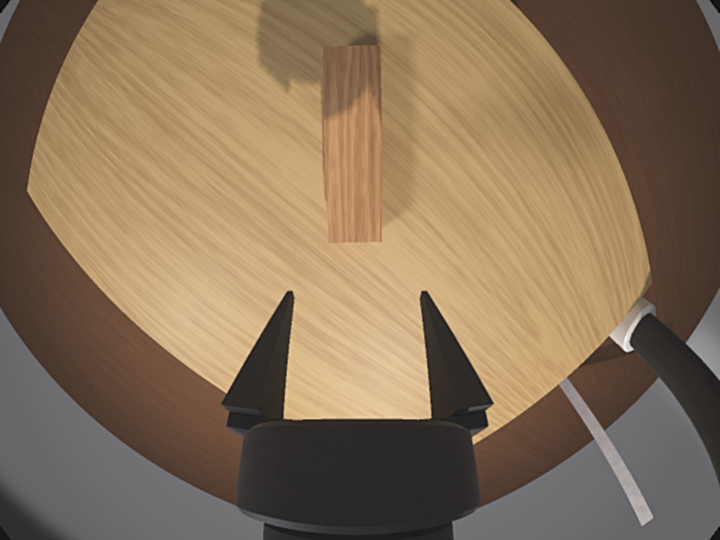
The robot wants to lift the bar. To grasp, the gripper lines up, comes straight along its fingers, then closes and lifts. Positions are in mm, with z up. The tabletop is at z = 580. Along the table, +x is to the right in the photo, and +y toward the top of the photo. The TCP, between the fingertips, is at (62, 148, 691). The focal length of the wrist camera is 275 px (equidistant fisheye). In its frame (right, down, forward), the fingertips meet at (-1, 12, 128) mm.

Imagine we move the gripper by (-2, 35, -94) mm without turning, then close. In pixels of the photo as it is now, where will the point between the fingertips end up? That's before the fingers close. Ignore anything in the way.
(354, 192)

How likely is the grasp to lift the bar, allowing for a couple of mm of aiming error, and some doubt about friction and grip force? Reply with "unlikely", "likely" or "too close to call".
likely
